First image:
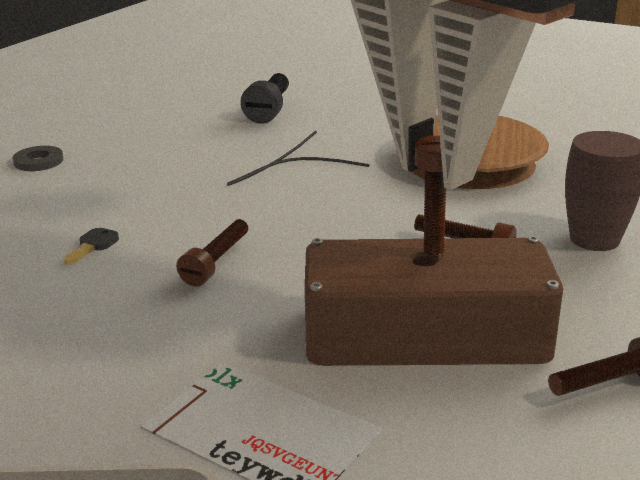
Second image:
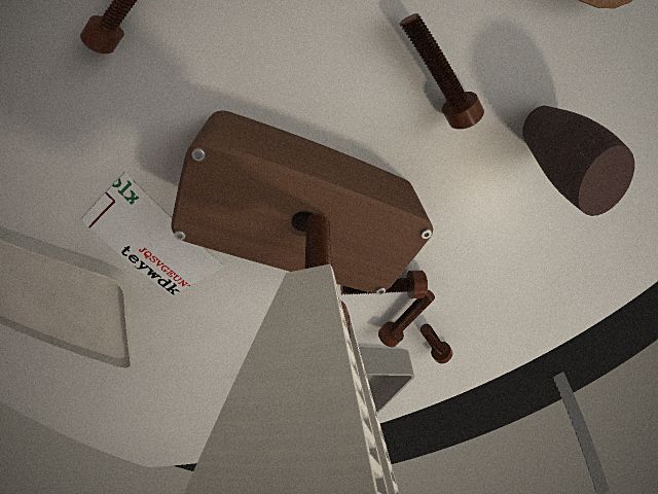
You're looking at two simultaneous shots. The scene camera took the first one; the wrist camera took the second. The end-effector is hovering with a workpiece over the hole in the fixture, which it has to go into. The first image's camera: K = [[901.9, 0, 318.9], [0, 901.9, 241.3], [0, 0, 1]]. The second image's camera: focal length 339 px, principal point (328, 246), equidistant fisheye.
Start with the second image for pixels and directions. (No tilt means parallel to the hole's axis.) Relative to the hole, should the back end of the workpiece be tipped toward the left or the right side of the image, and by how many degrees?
Toward the right side, 3 degrees
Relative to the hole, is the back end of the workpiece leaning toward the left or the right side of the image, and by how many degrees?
Toward the left side, 3 degrees
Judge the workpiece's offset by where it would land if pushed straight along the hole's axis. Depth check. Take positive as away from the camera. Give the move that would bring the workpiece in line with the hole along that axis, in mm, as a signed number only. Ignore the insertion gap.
+2
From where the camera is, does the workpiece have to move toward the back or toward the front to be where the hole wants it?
back
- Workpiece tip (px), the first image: (433, 251)
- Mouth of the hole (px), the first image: (424, 259)
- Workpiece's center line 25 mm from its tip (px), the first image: (434, 205)
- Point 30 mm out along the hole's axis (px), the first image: (426, 201)
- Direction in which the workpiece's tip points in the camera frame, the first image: [0.04, 0.86, 0.51]
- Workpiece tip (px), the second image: (318, 222)
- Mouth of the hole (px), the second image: (303, 223)
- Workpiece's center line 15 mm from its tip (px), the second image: (318, 246)
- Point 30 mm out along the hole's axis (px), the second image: (305, 273)
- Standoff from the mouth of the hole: 2 mm
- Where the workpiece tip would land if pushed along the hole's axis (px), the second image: (317, 219)
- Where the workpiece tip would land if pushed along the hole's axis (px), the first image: (433, 254)
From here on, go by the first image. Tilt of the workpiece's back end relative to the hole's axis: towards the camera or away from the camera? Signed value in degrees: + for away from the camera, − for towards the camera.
-3
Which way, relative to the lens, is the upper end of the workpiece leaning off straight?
Toward the lens
